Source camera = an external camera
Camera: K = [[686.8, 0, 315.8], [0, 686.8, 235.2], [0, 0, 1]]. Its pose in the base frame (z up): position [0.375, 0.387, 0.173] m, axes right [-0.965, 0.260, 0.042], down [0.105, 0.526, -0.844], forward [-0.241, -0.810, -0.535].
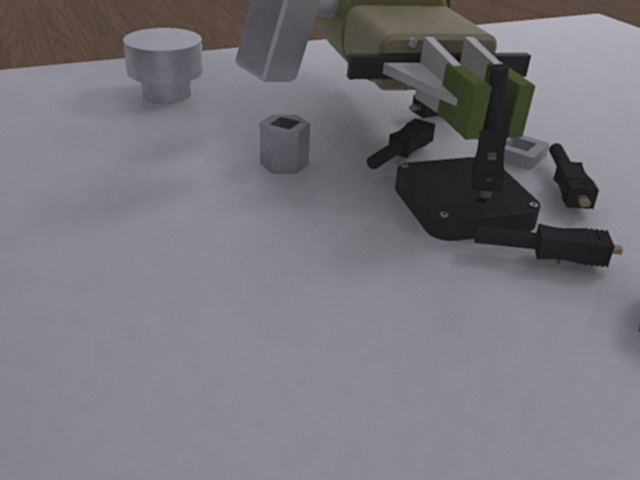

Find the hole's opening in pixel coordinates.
(480, 200)

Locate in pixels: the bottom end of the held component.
(485, 195)

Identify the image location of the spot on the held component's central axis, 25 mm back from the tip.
(490, 148)

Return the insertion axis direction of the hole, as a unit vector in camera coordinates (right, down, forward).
[-0.04, 0.84, 0.53]

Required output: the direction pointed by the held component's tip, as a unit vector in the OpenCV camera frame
[0.04, 0.83, 0.55]

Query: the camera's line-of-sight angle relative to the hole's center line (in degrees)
62

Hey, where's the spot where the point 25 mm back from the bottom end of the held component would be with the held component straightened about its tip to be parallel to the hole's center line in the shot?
(495, 148)

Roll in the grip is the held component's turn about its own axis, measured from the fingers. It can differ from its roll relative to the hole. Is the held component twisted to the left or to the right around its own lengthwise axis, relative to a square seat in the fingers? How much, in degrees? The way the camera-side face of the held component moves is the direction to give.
Unclear from this view: somewhere between 63° left and 19° left. I'd look again from closer, or from another side.

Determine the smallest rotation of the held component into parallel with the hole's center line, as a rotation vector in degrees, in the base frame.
[0, -5, 0]

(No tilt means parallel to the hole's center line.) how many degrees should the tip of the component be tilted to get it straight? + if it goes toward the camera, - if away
+3°

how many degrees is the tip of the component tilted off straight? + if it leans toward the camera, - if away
-3°

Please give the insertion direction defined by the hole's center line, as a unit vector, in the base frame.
[0.00, 0.00, -1.00]

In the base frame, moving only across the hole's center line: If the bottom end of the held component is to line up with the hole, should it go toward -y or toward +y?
-y

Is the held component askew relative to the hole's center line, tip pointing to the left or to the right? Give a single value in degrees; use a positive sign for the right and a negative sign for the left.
4

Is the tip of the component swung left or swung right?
It's swung right.

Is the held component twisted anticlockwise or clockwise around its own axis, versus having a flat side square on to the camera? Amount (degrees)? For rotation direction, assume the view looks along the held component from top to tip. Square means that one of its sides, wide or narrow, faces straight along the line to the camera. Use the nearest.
Hard to tell from this view: somewhere between 5° clockwise and 39° anticlockwise. A closer look or another angle would help.

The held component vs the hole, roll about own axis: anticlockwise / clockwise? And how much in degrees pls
Can't tell exactly from this view: probably between 62° clockwise and 18° clockwise. A closer look or another angle would help.

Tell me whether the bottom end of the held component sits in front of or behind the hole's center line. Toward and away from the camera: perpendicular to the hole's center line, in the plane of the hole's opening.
In front

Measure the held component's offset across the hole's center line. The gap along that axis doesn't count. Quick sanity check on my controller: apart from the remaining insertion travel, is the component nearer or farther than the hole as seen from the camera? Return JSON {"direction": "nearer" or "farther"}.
{"direction": "nearer"}
